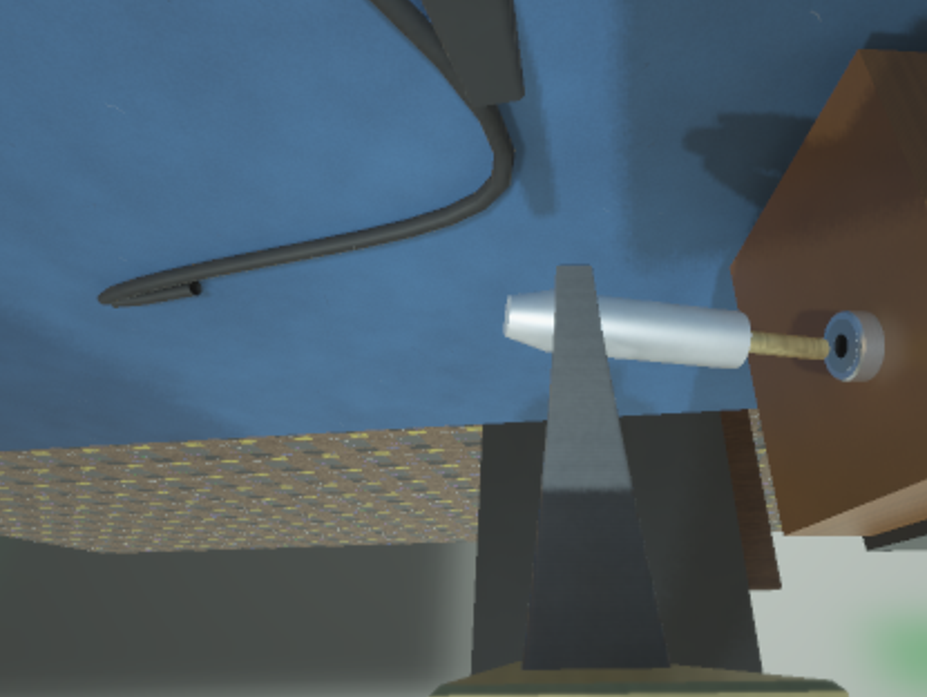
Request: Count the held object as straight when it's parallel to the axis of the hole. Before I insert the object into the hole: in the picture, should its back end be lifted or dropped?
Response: Dropped
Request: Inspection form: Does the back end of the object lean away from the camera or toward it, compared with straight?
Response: The back end leans 7.7° toward the camera.
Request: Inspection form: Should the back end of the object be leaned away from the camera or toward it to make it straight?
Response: The back end should be leaned 7.7° away from the camera.
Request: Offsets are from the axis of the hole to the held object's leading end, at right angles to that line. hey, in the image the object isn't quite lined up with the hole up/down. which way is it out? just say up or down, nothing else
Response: down
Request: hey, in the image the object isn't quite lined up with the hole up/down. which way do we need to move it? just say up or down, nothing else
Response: up
